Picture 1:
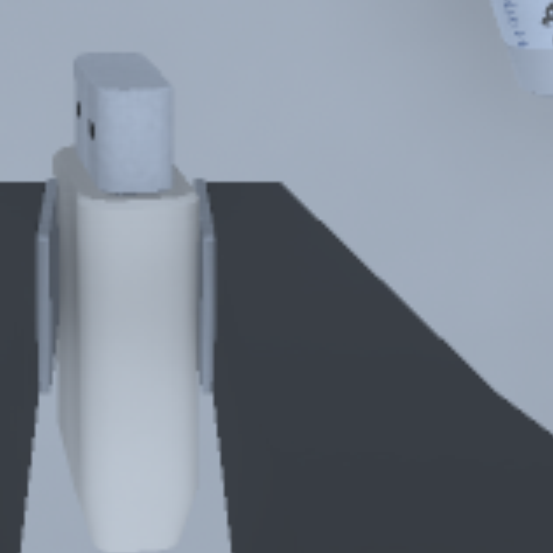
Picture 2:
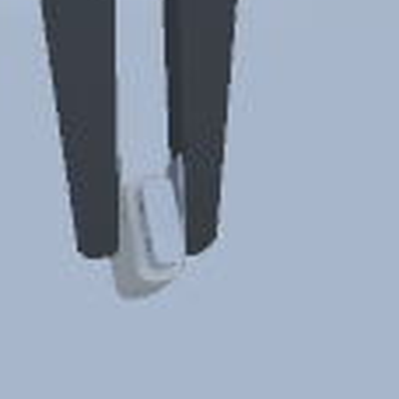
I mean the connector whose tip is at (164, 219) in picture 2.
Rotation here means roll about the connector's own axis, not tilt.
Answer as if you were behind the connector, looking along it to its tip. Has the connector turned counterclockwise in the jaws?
no
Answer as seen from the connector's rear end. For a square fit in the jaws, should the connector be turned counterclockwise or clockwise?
counterclockwise
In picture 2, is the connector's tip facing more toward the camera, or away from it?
toward
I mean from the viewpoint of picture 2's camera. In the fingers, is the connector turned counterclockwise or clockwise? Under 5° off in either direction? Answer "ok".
counterclockwise
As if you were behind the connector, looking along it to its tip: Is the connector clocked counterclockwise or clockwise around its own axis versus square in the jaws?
clockwise
